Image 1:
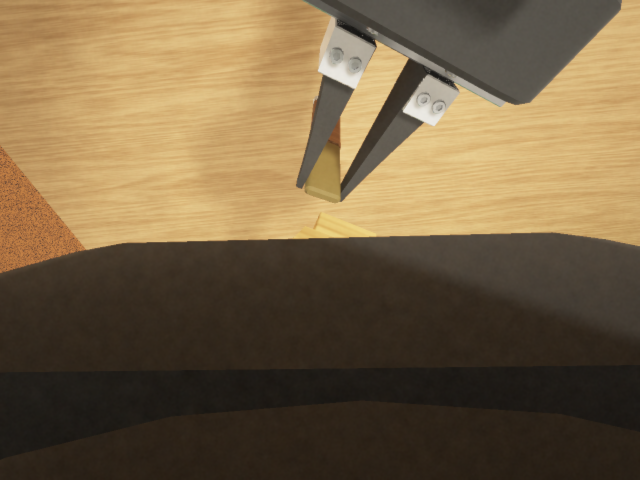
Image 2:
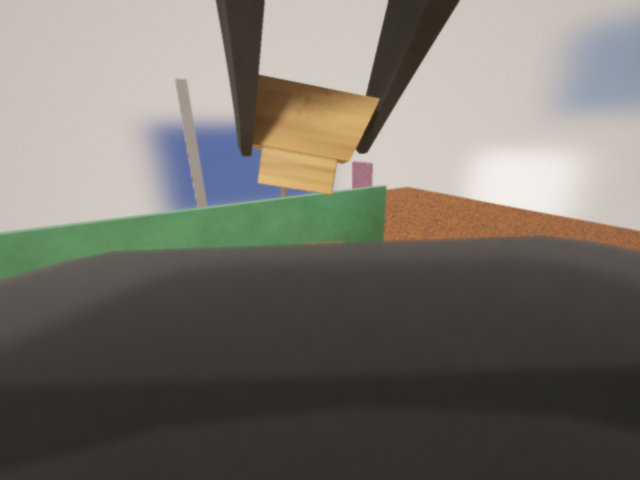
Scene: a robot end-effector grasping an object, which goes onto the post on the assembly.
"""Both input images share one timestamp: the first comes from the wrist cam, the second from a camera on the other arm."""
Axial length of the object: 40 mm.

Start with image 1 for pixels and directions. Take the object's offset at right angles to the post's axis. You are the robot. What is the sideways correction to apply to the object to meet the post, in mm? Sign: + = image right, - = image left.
-12.2 mm
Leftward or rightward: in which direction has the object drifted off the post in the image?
Rightward
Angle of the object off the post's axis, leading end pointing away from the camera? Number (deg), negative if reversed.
5
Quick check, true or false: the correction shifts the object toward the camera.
True
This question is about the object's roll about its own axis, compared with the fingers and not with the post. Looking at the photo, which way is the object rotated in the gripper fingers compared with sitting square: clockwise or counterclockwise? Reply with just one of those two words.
clockwise
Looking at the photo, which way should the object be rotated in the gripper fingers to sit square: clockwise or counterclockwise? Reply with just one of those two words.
counterclockwise
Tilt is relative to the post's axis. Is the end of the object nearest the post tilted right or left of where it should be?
right
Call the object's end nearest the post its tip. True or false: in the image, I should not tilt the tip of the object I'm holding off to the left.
False
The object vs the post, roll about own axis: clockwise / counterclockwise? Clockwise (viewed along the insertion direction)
counterclockwise
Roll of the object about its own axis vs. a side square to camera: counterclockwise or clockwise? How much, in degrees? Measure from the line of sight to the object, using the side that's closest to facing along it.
clockwise, 12 degrees
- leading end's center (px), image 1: [343, 232]
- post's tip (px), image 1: [322, 196]
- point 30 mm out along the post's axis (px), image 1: [320, 235]
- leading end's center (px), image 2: [295, 188]
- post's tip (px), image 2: [324, 242]
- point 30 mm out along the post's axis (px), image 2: [321, 178]
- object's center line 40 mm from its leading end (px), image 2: [308, 95]
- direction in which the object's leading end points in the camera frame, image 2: [-0.16, 0.97, 0.17]
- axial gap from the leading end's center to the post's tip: 25.5 mm
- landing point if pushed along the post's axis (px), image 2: [298, 244]
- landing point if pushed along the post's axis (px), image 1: [343, 200]
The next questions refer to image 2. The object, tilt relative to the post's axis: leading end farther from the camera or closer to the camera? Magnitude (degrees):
farther, 1 degree
